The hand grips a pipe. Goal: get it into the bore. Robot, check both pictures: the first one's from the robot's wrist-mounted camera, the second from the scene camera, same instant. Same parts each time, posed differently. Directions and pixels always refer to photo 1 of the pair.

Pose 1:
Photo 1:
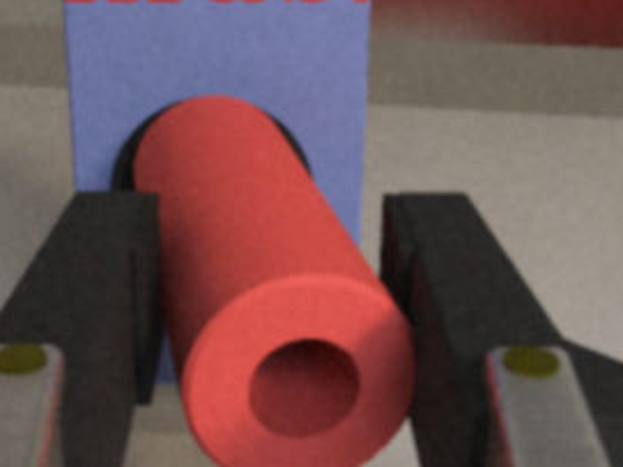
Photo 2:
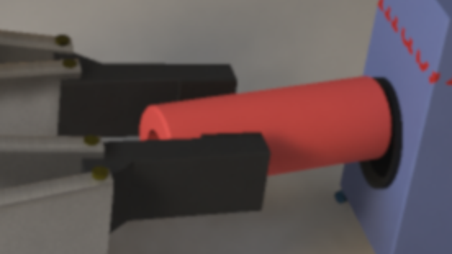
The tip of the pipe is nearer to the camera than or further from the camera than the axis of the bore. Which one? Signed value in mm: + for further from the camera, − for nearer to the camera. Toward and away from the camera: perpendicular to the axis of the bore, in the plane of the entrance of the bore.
-6.2

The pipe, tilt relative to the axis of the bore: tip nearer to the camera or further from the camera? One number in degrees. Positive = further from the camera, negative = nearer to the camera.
0
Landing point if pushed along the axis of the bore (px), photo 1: [213, 165]

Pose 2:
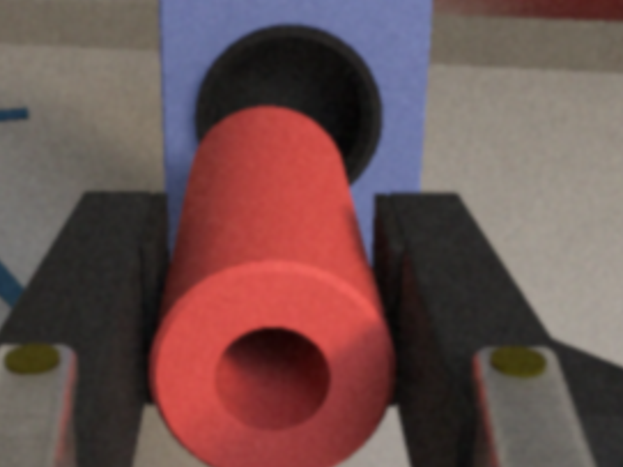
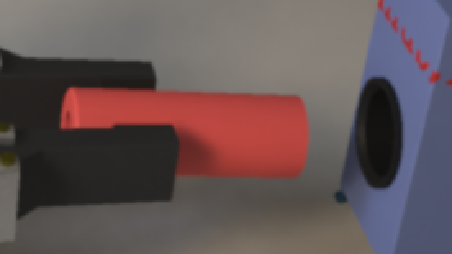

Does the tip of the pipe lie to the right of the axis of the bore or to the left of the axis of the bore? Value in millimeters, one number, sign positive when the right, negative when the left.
-4.8

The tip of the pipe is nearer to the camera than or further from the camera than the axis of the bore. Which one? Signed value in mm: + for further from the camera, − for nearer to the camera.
+3.3

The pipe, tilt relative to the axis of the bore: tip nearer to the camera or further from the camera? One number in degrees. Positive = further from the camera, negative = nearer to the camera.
+2
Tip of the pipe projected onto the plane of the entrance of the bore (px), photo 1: [264, 140]

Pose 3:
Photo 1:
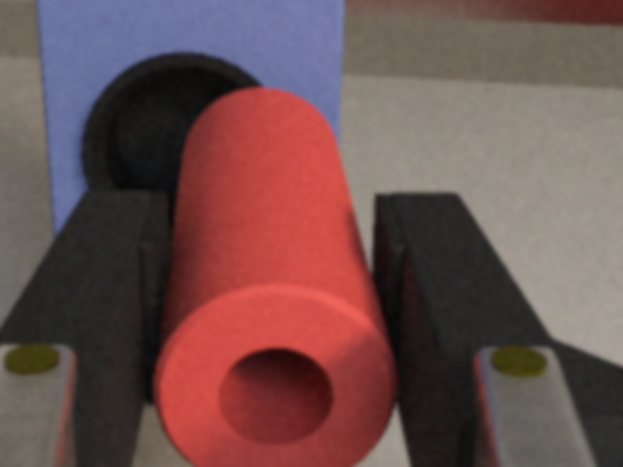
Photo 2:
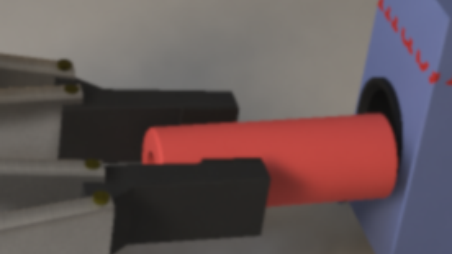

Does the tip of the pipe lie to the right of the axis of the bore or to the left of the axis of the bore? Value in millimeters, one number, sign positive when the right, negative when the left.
+12.6

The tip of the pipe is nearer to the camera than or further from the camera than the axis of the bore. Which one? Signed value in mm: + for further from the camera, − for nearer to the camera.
-1.6

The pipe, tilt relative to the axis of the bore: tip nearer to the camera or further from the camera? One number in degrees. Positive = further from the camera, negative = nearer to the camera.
-2
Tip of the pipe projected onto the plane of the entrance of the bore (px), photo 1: [261, 158]

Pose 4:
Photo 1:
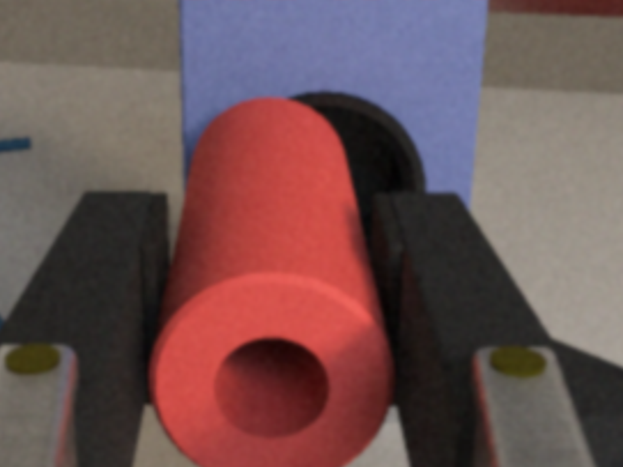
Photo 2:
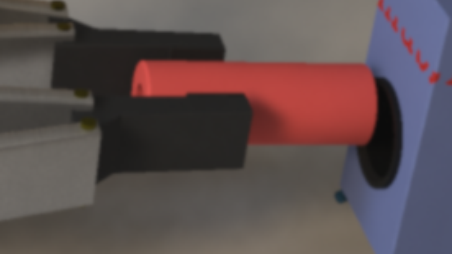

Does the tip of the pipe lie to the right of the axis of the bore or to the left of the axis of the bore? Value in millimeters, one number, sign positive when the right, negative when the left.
-8.6

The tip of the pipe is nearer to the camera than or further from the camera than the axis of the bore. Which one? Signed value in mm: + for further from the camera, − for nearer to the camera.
-6.1

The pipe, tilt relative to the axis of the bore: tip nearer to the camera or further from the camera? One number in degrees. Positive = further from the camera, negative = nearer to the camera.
+1
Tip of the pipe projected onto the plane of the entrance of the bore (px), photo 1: [268, 168]

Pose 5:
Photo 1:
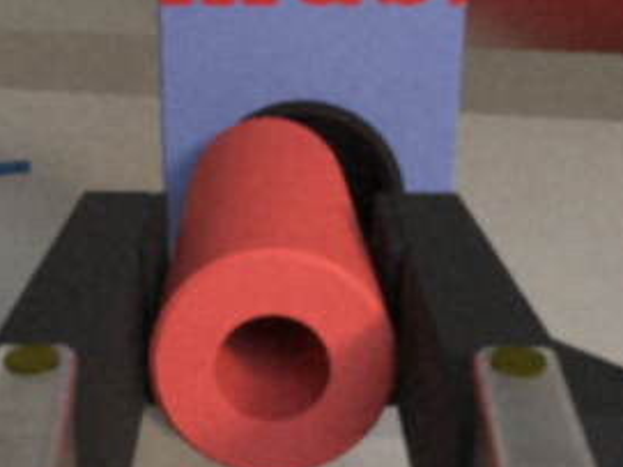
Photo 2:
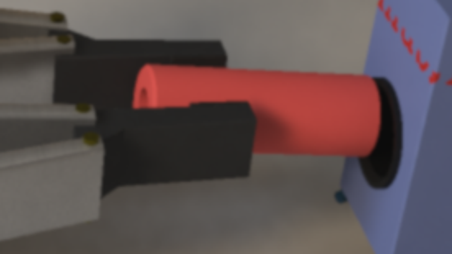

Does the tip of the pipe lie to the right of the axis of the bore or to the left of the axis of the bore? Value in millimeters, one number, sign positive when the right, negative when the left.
-5.9

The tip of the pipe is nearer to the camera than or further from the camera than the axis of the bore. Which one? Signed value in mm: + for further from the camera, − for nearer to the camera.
-3.1

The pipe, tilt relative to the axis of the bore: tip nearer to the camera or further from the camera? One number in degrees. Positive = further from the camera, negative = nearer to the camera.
+3
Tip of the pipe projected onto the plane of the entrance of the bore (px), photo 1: [266, 189]
